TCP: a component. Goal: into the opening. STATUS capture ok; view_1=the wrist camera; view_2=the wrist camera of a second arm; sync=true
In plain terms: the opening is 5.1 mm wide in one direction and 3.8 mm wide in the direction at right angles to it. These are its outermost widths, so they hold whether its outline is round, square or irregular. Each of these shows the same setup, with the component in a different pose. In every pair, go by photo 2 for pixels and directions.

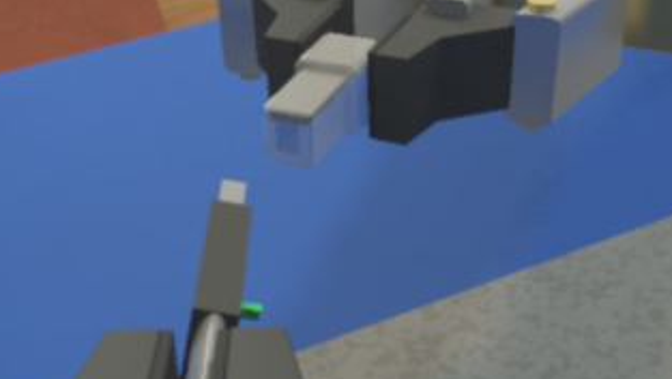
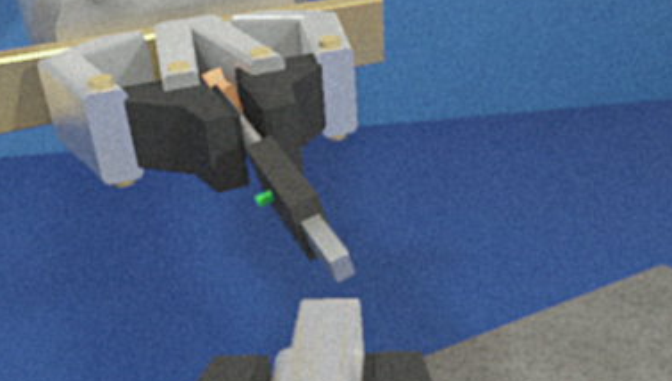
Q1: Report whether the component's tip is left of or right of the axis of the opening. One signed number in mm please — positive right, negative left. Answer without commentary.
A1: 0.2
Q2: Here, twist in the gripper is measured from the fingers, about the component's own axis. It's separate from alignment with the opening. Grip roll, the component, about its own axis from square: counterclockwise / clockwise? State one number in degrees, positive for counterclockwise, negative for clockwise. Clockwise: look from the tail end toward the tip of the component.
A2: -13
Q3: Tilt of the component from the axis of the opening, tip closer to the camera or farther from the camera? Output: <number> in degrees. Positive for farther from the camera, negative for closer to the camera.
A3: 0
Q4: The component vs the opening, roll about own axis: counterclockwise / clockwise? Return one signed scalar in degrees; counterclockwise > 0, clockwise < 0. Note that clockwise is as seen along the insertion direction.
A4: -13
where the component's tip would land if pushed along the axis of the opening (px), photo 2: x=334, y=326

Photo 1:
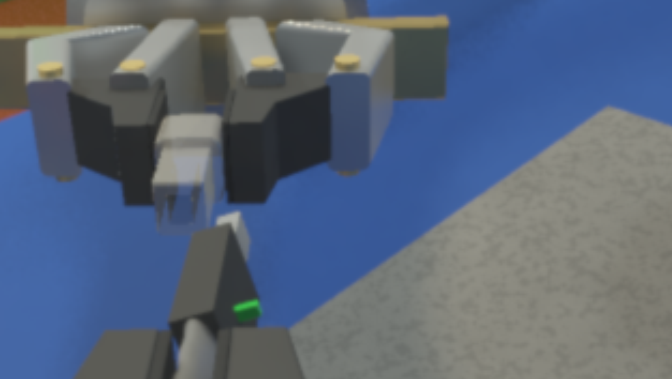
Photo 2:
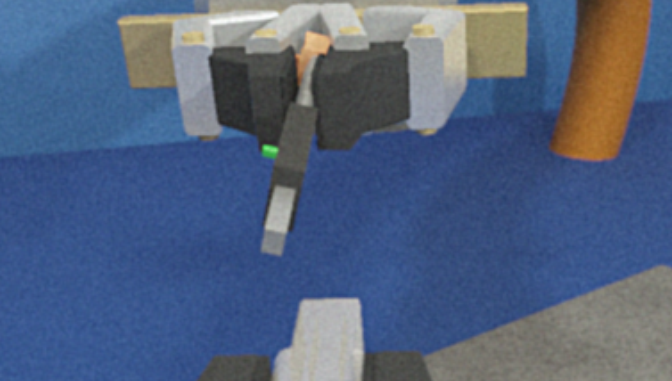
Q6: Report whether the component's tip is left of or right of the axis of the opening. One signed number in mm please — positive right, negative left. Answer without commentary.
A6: -10.8
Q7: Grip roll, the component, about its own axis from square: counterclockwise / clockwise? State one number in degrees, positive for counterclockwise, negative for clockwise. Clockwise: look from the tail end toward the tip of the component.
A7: 16
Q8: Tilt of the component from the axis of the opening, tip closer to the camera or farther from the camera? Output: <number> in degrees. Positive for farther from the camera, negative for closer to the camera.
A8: 5
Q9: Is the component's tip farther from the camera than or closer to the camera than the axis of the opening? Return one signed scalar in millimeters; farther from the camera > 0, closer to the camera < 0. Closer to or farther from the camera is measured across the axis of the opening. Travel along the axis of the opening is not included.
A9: -2.2
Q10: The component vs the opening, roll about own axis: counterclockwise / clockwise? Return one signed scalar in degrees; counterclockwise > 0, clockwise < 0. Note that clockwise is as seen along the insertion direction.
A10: 16
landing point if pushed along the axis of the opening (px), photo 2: x=257, y=297
